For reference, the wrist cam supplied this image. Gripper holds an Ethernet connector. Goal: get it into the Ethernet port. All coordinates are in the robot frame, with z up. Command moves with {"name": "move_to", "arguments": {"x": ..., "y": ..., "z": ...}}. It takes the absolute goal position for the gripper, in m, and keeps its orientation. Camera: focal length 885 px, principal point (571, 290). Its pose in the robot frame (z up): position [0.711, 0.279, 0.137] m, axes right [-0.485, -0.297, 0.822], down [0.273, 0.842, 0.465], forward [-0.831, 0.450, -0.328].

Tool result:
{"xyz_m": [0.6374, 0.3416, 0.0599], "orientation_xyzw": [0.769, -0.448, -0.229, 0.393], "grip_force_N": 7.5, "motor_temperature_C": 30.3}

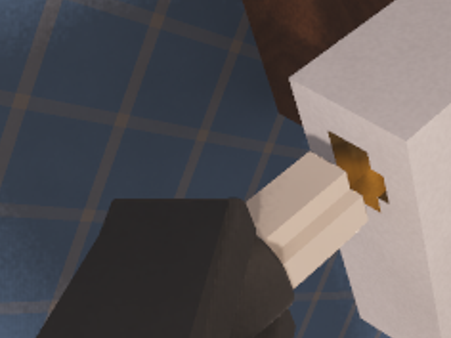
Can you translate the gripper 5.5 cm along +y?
{"name": "move_to", "arguments": {"x": 0.6374, "y": 0.3966, "z": 0.0599}}
